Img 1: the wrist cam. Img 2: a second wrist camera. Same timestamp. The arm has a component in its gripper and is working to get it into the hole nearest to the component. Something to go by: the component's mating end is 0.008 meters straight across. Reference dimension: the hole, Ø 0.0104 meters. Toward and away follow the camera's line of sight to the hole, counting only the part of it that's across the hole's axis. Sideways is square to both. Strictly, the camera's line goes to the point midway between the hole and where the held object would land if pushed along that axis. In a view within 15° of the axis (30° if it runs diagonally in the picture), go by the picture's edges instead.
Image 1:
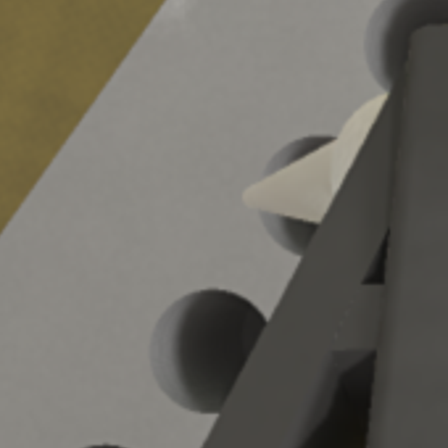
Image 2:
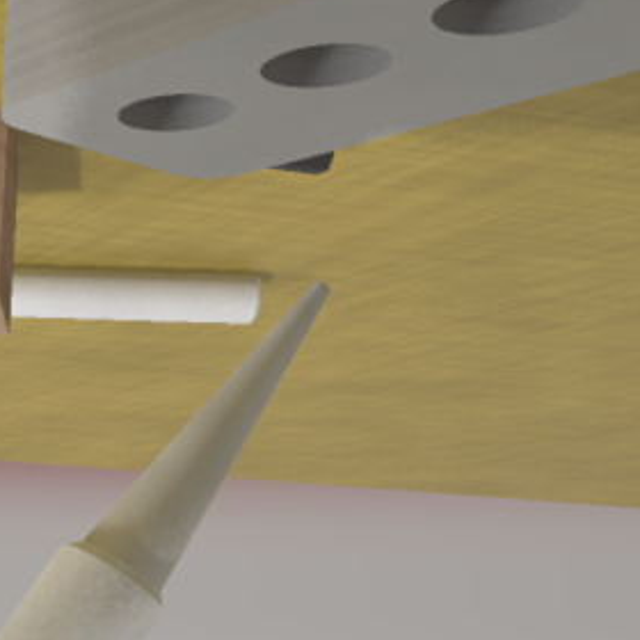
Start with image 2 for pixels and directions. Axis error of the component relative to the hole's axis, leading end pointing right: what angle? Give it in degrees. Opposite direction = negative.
31
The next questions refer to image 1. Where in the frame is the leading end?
(253, 197)
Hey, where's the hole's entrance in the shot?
(319, 197)
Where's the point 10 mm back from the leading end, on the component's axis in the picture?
(299, 190)
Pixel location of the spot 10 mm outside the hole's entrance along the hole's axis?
(291, 193)
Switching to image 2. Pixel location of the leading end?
(322, 286)
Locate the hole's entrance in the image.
(325, 66)
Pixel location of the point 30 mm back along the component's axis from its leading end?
(112, 578)
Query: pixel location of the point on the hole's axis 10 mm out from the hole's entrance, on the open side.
(317, 186)
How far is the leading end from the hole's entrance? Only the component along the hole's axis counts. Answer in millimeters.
18.4 mm
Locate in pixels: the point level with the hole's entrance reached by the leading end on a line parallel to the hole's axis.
(337, 64)
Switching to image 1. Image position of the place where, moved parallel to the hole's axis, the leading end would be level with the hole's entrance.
(310, 204)
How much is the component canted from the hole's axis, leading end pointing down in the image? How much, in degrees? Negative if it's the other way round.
1
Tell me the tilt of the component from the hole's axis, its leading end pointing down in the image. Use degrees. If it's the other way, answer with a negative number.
1
